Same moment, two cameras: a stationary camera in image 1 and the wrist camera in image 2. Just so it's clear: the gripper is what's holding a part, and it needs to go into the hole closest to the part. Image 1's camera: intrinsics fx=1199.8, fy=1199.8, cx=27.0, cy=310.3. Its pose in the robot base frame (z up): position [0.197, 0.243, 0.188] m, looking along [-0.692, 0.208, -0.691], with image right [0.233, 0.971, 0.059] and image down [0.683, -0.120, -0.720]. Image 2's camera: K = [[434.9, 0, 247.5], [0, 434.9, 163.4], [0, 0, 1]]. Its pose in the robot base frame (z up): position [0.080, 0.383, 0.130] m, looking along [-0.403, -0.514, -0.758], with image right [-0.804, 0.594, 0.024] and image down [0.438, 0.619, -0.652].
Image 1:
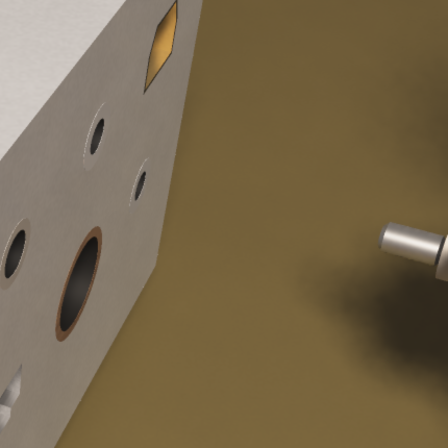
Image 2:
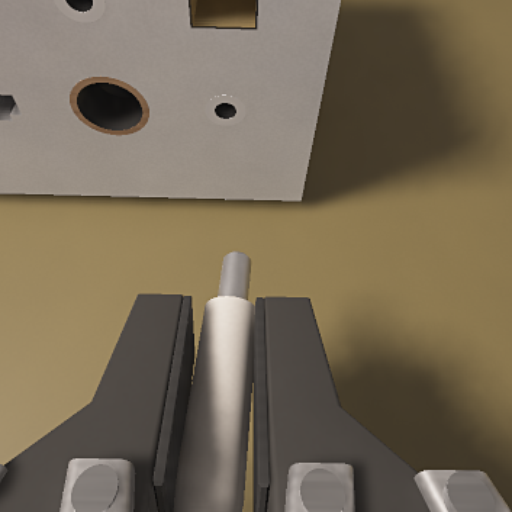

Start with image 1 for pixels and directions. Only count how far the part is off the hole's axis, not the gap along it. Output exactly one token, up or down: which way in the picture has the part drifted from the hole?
up
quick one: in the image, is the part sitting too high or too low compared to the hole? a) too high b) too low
a
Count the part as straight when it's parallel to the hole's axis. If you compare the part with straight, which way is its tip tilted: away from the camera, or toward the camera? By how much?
Away from the camera, 6.9 degrees
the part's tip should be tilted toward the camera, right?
yes
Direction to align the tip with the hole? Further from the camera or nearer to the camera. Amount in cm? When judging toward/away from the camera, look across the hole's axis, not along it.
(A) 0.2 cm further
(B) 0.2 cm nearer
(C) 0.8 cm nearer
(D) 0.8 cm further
B
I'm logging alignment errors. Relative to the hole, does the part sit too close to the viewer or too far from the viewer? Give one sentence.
It sits too far from the viewer.
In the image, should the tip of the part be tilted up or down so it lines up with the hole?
up
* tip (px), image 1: (381, 235)
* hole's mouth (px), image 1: (140, 185)
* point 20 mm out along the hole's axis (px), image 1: (243, 218)
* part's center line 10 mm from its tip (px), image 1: (438, 250)
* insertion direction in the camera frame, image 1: [-0.91, -0.32, 0.25]
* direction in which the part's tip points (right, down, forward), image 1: [-0.88, -0.29, 0.37]
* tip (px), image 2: (237, 257)
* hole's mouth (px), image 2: (225, 111)
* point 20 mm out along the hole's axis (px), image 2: (221, 169)
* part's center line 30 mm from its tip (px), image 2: (216, 432)
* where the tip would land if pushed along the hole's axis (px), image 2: (242, 105)
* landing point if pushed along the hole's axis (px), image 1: (149, 164)
